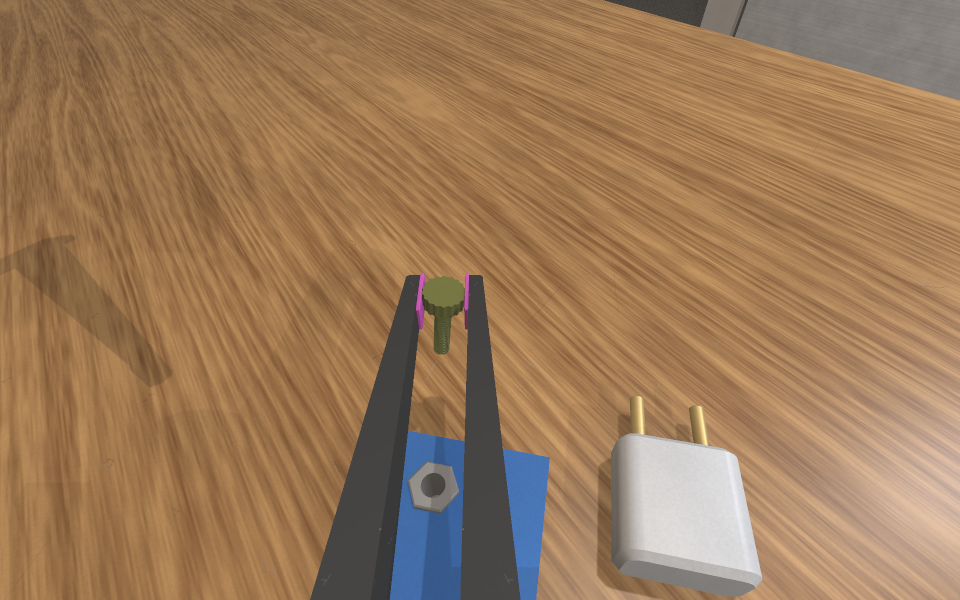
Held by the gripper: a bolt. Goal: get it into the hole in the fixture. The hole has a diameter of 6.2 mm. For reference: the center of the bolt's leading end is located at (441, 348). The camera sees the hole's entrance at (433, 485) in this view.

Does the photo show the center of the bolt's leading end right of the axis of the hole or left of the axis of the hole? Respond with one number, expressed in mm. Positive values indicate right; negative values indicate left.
7
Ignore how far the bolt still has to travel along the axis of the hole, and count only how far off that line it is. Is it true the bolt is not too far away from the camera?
No
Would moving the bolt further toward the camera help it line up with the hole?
Yes
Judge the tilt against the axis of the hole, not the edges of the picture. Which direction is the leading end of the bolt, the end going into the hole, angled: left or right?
left
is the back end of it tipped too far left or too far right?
right
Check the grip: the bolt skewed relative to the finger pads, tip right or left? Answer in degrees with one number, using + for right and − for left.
-5
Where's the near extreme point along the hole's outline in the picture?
(434, 497)
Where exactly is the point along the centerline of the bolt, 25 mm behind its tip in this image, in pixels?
(444, 292)
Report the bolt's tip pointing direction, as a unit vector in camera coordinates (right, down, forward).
[-0.09, 0.69, 0.72]
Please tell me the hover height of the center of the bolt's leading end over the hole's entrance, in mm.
2 mm
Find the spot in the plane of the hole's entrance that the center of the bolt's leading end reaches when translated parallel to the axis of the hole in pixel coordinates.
(441, 352)
